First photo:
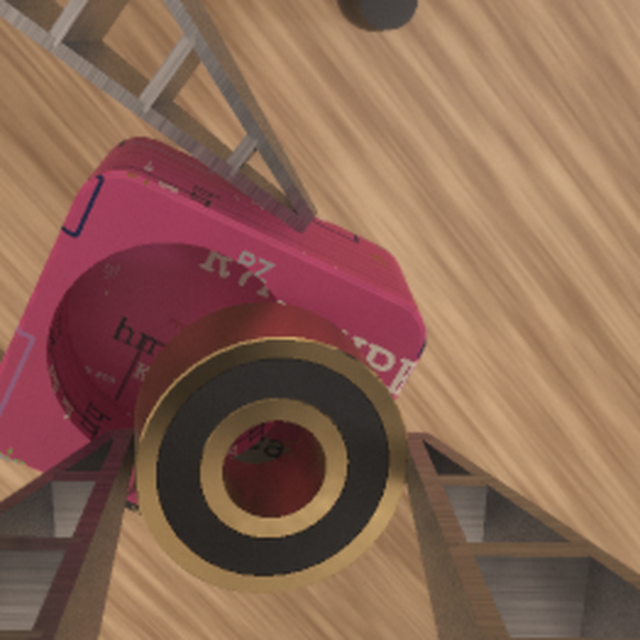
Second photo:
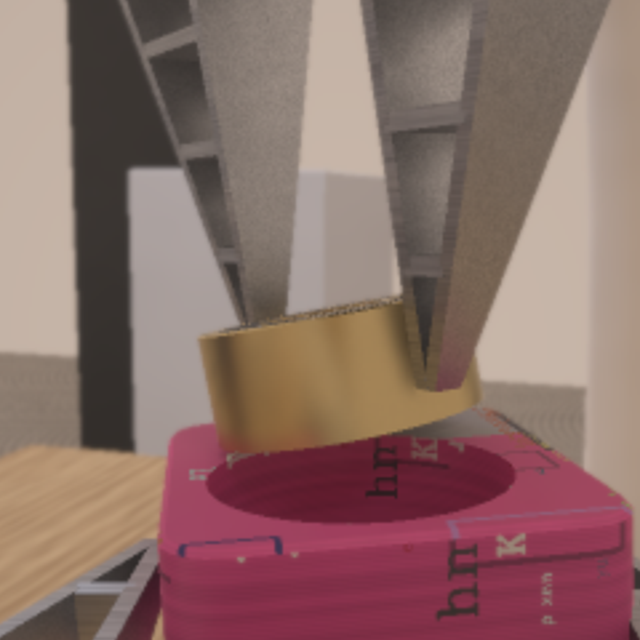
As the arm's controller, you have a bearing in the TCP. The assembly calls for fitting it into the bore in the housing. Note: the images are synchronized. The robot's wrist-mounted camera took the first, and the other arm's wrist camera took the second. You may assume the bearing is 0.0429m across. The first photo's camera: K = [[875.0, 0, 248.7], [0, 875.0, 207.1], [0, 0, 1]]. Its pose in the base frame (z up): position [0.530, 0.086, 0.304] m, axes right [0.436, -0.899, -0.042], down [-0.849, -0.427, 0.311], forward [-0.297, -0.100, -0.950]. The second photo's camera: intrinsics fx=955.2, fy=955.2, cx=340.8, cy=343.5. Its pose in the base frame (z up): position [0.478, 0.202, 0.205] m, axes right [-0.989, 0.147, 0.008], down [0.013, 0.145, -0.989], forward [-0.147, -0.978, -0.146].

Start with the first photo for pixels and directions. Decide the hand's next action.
Swing the bearing's tail end 8 deg left and 6 deg farther from the camera, pivoting on its leading end. Shift the bearing 16 mm left and 7 mm closer to the camera. Then slide it straight in.

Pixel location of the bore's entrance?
(170, 361)

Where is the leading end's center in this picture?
(258, 420)

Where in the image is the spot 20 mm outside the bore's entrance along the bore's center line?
(157, 419)

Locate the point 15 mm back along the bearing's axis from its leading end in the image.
(272, 461)

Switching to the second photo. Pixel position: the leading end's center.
(351, 418)

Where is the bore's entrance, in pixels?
(360, 472)

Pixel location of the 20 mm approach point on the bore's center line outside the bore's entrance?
(355, 333)

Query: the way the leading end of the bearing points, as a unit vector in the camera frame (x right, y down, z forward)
[0.19, 0.98, 0.07]

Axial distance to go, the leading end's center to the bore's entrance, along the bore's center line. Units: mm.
4 mm

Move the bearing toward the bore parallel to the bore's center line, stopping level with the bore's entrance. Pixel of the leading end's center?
(351, 441)

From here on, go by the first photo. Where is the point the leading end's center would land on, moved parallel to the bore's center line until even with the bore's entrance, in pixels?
(258, 409)

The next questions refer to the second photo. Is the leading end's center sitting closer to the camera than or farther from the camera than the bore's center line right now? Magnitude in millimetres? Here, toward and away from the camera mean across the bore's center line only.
farther, 18 mm

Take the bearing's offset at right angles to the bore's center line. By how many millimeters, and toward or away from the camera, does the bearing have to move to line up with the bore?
18 mm toward the camera.
